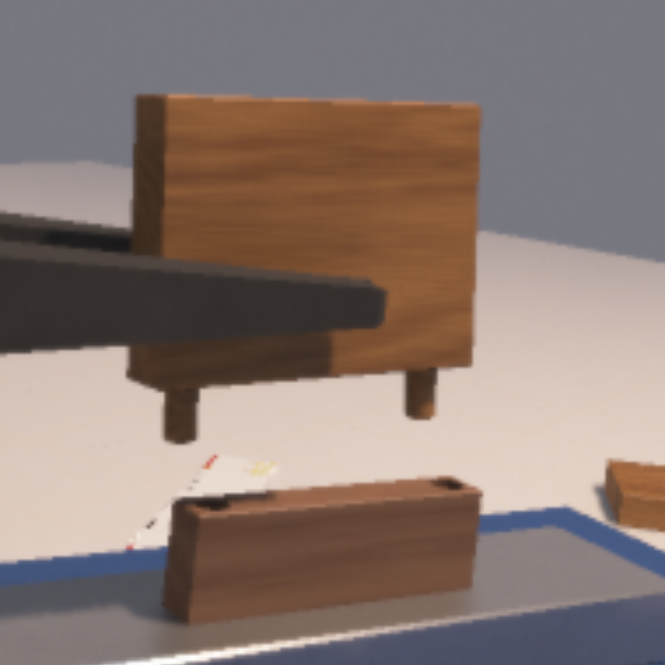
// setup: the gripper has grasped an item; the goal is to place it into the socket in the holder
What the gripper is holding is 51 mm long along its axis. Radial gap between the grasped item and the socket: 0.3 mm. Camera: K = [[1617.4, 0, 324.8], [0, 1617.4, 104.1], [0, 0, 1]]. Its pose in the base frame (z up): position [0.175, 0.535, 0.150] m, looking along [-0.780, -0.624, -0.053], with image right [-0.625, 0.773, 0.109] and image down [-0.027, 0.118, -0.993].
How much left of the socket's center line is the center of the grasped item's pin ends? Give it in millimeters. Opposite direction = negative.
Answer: 5.6
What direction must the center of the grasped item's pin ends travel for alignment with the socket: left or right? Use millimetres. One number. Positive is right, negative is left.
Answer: 5.6
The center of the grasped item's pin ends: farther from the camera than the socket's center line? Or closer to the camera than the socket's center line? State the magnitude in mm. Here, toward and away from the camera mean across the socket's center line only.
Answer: farther, 3.3 mm
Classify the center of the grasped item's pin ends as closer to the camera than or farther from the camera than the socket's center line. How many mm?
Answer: farther, 3.3 mm
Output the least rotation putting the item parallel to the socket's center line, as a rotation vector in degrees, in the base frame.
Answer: [-5, -1, 0]
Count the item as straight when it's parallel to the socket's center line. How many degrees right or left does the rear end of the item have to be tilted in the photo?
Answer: 4.5° right.
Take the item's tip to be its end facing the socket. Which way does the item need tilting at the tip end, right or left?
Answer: Left
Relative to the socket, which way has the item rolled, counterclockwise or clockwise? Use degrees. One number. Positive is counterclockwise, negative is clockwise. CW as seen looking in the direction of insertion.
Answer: -1.0
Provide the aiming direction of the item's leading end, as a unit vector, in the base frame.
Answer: [-0.01, 0.09, -1.00]
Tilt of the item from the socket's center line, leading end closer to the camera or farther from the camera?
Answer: closer
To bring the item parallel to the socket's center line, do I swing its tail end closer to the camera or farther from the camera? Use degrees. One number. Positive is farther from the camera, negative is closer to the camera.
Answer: -2.6
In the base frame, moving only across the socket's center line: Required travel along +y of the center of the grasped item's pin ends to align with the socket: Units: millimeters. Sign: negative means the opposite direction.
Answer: 6.5
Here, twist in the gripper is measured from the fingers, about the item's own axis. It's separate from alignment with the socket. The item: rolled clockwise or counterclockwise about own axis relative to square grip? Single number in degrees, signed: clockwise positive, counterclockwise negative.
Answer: -9.6
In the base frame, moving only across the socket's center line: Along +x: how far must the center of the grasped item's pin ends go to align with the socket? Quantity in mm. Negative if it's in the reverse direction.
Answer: -0.8
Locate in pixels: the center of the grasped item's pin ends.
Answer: (305, 428)
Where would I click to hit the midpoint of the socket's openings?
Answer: (334, 493)
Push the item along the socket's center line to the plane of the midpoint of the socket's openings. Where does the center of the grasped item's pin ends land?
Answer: (299, 483)
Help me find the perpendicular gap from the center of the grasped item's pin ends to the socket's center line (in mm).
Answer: 6.6 mm
